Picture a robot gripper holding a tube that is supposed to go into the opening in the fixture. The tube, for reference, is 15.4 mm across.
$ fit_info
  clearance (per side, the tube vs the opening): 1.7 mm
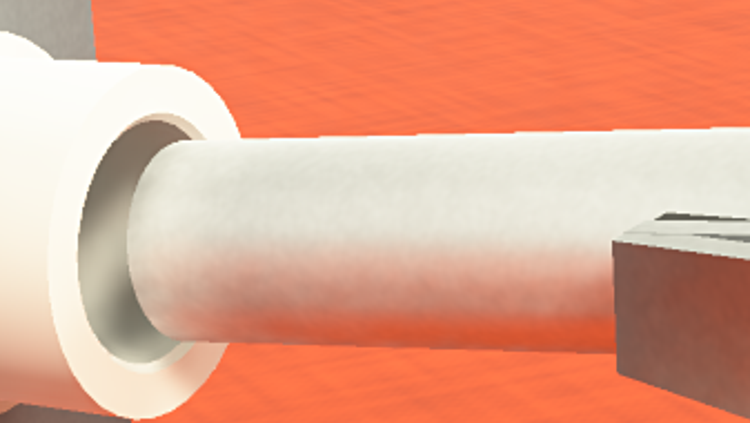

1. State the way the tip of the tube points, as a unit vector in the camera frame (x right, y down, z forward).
[-0.78, -0.05, 0.63]

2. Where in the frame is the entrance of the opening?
[155, 243]

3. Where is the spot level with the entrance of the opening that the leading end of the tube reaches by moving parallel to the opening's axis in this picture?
[167, 239]

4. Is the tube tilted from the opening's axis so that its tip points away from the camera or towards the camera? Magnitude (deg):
Away, 1°

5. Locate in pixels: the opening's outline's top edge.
[167, 121]

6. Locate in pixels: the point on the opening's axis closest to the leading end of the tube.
[176, 245]

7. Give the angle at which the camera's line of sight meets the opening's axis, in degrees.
55°

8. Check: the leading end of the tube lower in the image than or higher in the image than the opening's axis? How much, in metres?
0.000 m

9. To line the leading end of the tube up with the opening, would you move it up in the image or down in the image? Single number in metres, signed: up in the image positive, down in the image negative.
0.000

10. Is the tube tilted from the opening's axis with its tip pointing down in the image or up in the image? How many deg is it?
Down, 4°

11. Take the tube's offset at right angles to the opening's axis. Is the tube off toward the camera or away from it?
away

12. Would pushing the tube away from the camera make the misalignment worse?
Yes

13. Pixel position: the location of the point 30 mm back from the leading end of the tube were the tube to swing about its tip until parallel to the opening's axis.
[535, 274]

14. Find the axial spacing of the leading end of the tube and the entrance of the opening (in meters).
0.002 m

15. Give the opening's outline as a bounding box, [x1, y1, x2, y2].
[82, 121, 224, 364]

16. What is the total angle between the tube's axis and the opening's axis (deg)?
4°
